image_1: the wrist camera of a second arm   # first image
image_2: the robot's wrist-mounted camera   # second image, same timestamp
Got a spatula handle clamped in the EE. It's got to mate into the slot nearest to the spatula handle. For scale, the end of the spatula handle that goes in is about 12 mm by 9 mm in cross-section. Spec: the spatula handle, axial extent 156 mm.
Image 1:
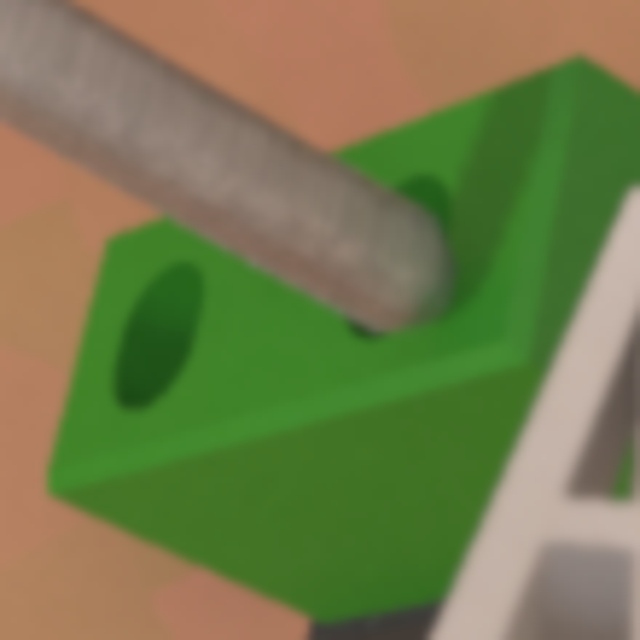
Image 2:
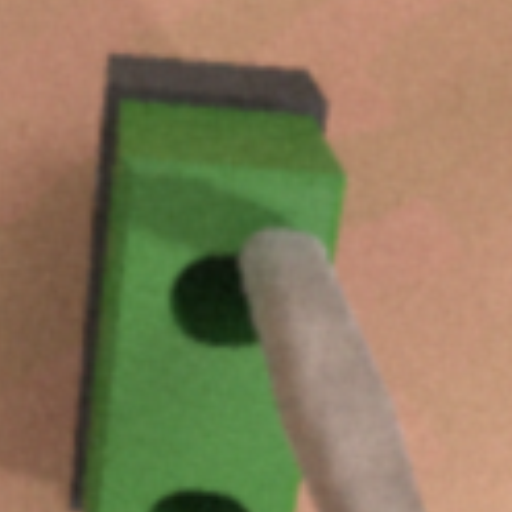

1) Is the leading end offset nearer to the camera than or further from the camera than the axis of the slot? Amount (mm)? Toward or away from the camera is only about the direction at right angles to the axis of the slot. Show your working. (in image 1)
Image 1: leading end at [433, 289], slot at [396, 256]
Image 2: leading end at [280, 252], slot at [228, 301]
Let g be the gap along the axis, d the offset away from image 1's camera, and s the offset downward in image 1
s ≈ 1.0 mm
In image 1 it looks -4.4 mm out along the axis: 0.84 g + 0.54 d = -4.4
In image 2 it looks 8.6 mm across the axis (right is positive): -0.76 d + 0.65 s = 8.6
Solving: g = 1.5 mm, d = -10.5 mm
Final answer: 10.5 mm nearer

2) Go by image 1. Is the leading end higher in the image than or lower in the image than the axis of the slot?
lower
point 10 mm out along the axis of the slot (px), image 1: [316, 210]
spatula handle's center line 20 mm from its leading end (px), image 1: [265, 194]
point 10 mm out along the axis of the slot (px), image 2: [233, 325]
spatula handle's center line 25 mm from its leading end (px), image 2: [300, 311]
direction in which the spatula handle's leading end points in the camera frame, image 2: [0.05, -0.37, 0.93]
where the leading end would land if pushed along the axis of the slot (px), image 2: [279, 249]
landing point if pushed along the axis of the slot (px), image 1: [445, 296]
